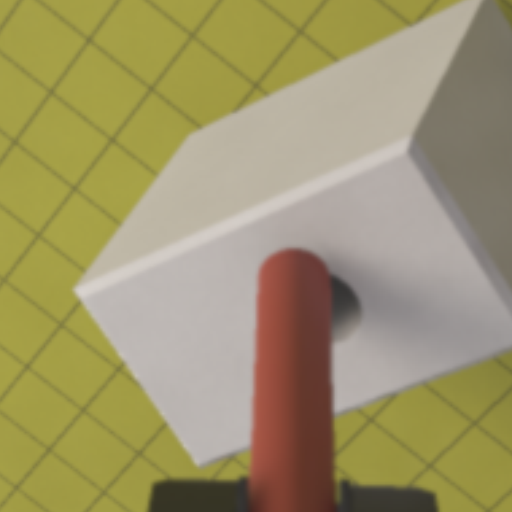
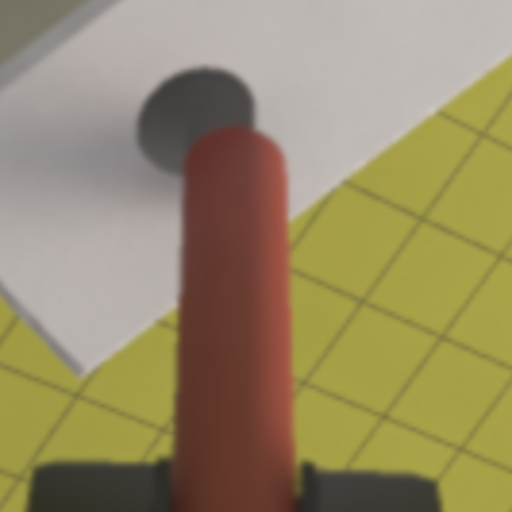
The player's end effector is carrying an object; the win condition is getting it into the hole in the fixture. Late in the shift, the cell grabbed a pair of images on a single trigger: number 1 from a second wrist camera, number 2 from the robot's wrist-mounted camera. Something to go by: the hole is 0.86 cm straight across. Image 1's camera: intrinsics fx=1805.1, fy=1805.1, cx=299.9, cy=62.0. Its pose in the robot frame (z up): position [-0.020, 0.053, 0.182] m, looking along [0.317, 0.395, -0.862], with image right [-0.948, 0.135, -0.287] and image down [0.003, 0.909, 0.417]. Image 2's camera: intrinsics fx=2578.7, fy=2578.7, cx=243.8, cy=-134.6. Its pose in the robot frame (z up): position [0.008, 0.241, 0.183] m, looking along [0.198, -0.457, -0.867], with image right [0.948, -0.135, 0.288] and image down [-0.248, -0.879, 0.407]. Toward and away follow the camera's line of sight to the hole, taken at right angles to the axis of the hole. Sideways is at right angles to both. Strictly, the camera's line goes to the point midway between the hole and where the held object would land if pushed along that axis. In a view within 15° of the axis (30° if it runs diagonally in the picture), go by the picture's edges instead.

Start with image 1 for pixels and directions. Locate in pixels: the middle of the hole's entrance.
(320, 307)
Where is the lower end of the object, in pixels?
(293, 279)
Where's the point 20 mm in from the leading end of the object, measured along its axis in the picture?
(293, 401)
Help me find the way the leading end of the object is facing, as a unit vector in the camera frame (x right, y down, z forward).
[0.00, -0.43, 0.90]
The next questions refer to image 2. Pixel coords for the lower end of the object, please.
(235, 170)
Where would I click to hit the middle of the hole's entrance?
(196, 121)
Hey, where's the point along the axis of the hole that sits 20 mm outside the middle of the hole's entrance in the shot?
(285, 282)
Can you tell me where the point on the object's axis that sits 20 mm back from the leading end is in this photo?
(234, 344)
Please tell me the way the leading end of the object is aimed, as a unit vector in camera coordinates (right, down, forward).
[0.00, -0.43, 0.90]
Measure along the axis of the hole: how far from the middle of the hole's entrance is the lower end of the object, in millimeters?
1.2 mm
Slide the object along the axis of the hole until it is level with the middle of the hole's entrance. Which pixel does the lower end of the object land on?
(230, 161)
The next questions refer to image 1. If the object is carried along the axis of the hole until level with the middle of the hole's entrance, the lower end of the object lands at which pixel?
(297, 272)
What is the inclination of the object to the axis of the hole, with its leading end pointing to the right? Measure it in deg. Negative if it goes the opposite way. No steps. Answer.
-15
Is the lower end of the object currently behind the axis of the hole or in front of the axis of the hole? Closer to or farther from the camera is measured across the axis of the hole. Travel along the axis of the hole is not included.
in front
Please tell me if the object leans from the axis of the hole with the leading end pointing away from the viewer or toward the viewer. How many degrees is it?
7 degrees away
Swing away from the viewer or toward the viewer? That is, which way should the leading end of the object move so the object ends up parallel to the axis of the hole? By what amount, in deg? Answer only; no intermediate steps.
7 degrees toward
